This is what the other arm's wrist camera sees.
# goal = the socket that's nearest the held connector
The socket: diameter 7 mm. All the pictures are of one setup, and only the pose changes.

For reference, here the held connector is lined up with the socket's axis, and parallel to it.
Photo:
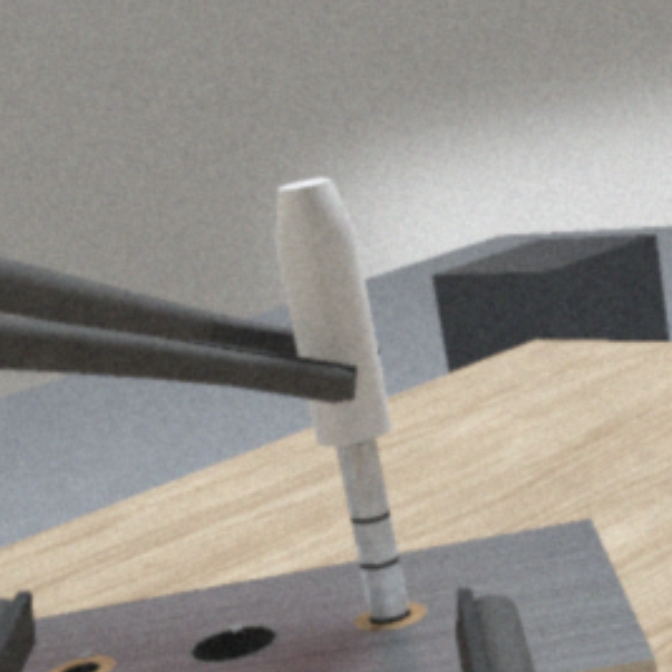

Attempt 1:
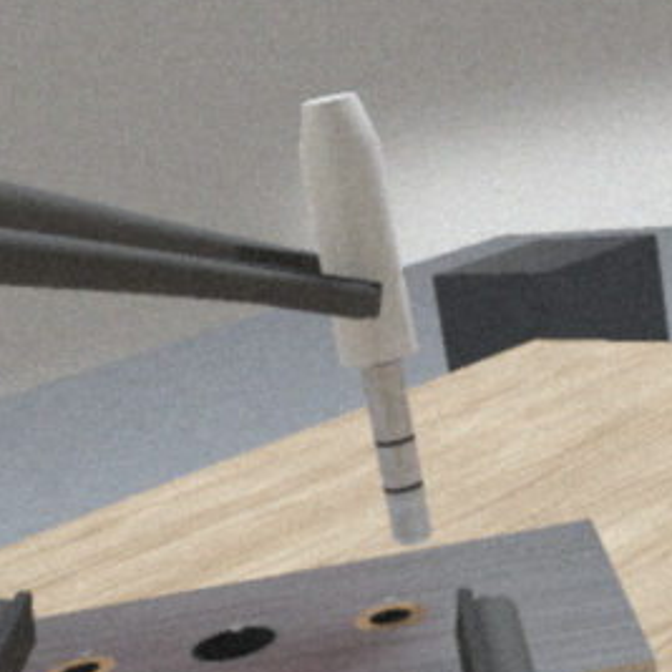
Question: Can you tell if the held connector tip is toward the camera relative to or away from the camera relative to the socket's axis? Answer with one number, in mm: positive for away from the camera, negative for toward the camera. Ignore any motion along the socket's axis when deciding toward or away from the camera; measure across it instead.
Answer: +2.0
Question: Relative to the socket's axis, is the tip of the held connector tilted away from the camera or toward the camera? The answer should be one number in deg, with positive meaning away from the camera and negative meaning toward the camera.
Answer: +1

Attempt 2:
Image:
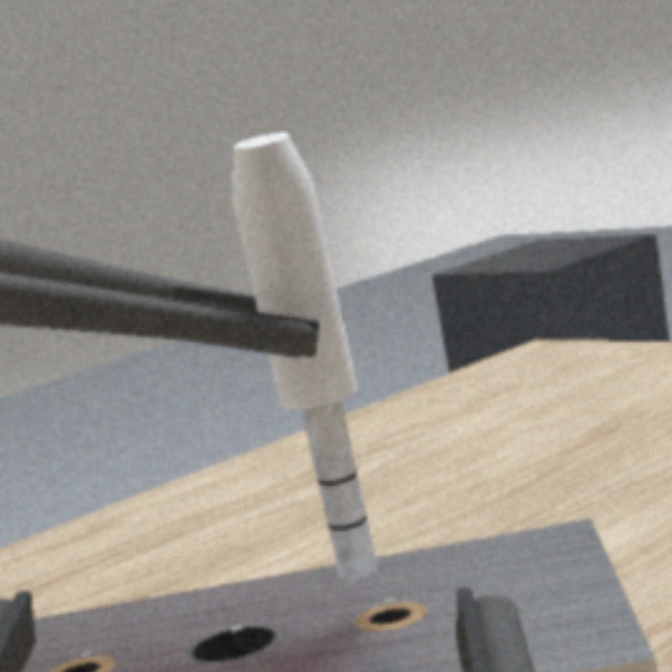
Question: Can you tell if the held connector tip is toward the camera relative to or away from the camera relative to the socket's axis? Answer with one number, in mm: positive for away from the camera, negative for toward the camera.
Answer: +0.8
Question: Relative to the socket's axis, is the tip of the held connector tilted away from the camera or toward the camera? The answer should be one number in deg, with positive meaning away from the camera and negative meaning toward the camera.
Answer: +5
